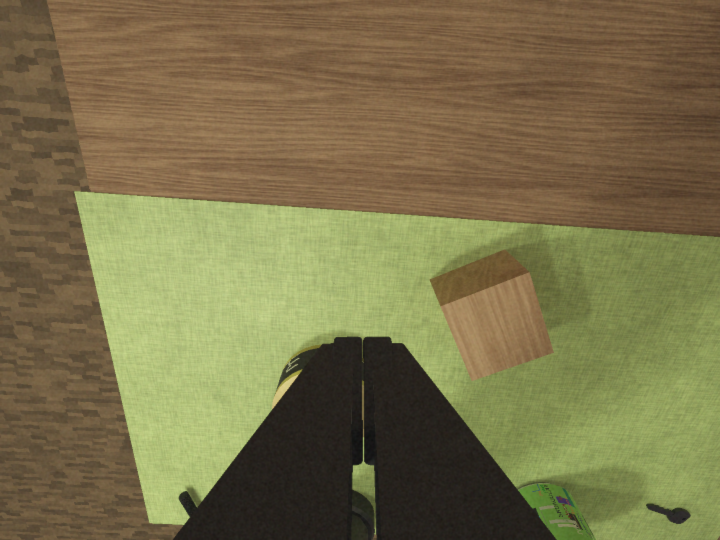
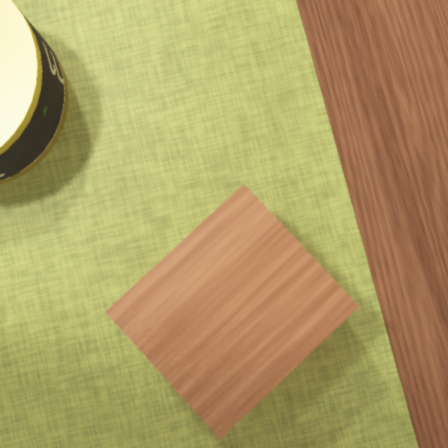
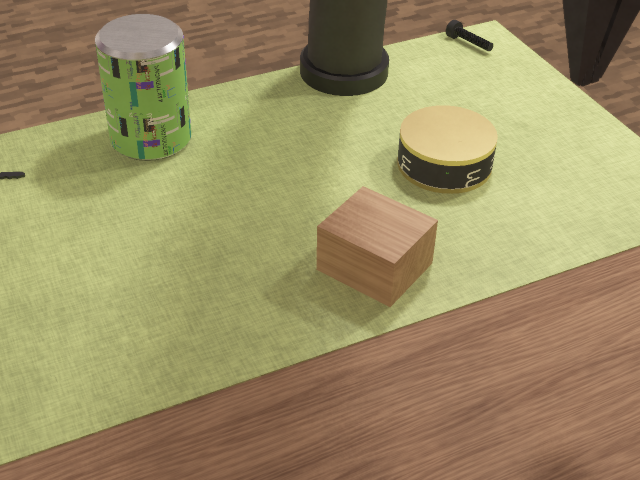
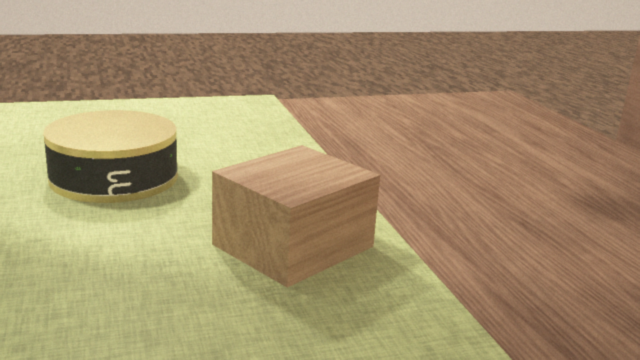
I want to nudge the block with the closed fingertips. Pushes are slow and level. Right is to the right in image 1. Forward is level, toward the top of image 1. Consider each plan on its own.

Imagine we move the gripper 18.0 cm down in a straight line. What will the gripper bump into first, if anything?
Nothing

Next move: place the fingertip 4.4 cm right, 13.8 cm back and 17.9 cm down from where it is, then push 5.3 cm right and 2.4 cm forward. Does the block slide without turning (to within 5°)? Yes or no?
No

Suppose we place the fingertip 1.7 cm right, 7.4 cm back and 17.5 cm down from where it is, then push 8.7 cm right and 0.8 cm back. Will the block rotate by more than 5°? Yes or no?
Yes

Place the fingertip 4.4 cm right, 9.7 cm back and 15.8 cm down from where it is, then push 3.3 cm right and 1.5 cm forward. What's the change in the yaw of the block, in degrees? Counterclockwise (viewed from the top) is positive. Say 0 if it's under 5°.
-13

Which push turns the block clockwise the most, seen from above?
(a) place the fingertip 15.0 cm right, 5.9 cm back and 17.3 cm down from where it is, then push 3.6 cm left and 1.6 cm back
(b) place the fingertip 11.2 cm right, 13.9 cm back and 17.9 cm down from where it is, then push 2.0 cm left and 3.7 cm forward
(b)

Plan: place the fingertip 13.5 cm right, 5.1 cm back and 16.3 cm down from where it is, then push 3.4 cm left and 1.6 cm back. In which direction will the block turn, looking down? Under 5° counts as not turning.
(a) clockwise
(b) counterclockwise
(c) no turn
b
